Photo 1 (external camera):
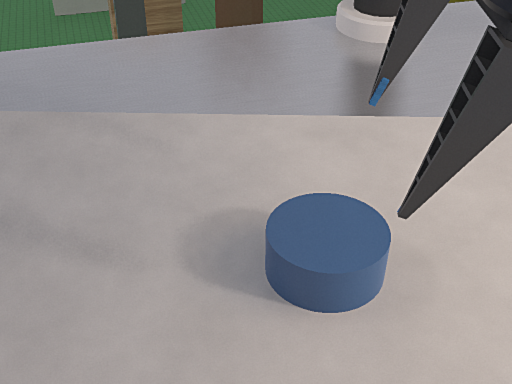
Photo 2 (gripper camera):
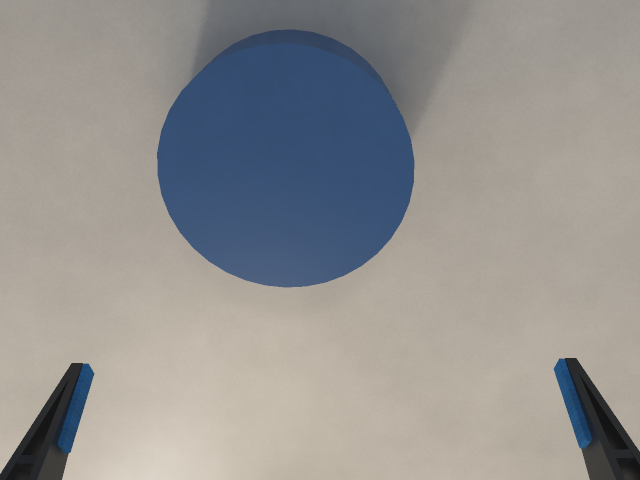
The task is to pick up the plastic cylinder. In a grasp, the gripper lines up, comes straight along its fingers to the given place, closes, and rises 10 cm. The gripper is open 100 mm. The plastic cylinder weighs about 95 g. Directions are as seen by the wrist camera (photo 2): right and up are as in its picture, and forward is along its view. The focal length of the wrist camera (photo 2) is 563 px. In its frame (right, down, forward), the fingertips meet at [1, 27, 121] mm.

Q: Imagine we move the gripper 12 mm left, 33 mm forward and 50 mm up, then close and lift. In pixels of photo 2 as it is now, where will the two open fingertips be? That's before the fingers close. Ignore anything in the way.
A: [97, 156] and [461, 152]

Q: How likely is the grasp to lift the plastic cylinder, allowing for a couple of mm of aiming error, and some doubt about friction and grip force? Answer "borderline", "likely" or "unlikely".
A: likely

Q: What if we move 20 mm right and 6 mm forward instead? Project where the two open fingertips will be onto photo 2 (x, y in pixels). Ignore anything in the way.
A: [188, 361] and [630, 357]

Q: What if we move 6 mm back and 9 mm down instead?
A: [80, 420] and [567, 415]

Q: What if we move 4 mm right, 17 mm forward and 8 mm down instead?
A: [134, 386] and [541, 382]

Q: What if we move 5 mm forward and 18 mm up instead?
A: [101, 282] and [546, 277]
